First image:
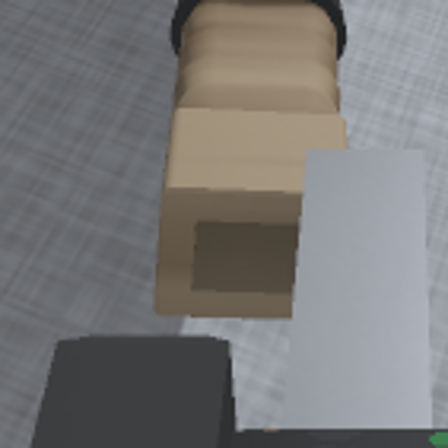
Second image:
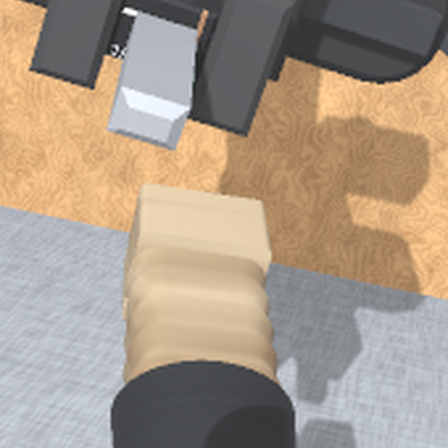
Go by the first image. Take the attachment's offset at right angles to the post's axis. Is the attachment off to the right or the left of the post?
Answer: It's off to the left.

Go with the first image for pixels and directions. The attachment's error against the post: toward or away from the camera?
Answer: Away

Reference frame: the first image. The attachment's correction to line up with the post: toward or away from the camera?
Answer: Toward

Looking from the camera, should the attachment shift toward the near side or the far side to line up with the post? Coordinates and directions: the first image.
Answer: Near side

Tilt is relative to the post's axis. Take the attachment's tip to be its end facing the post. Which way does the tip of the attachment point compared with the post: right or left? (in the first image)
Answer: Right
